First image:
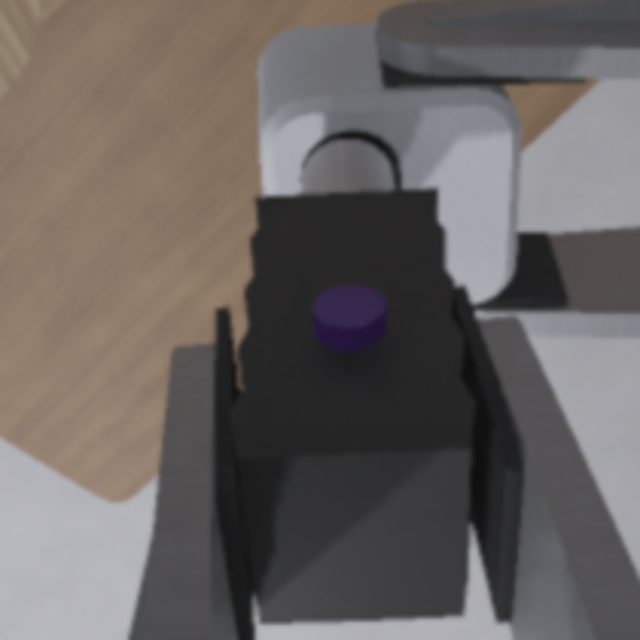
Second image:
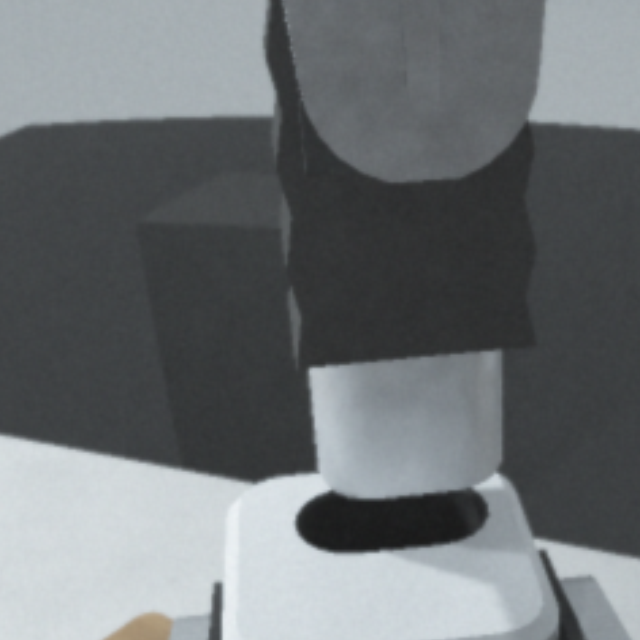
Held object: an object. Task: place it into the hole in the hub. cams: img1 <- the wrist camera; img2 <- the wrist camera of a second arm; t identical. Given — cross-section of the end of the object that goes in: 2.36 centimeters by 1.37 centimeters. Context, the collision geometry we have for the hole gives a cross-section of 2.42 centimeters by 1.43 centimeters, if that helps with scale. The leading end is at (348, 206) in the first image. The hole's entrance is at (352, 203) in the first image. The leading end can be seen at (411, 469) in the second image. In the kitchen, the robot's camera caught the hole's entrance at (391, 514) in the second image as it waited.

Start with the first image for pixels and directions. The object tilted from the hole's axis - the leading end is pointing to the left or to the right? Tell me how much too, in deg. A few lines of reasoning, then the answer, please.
Leading end at (348, 206)
50 mm back along its center line: (354, 417)
If it were straight, that would be at (382, 416)
The difference has a component of 27.4 px to the left
At about 8.67 px/mm, that's 27.4 / 8.67 = 3.2 mm
Its back end leans asin(3.2 / 50) = 4° that way, so its leading end points to the right
Answer: 4° right

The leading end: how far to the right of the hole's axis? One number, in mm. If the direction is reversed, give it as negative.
-0.6

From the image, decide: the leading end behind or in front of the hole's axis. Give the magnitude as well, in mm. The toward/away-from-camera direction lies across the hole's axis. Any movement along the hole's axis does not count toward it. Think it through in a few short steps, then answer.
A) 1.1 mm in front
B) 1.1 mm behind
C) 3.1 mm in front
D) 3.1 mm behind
The first image: leading end at (348, 206), hole at (352, 203)
The second image: leading end at (411, 469), hole at (391, 514)
Let g be the gap along the axis, d the offset away from the first image's camera, and s the offset to the right in the first image
s ≈ -0.6 mm
In the first image it looks 0.3 mm out along the axis: 0.49 g + 0.87 d = 0.3
In the second image it looks 5.7 mm out along the axis: 0.83 g - 0.11 d - 0.55 s = 5.7
Solving: g = 6.1 mm, d = -3.1 mm
Answer: C
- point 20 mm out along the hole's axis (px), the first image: (363, 270)
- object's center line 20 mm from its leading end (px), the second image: (403, 322)
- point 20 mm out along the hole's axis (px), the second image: (384, 377)
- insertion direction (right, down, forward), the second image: [0.07, 0.83, 0.56]
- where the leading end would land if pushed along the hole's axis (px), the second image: (412, 508)
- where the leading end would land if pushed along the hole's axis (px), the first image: (345, 187)
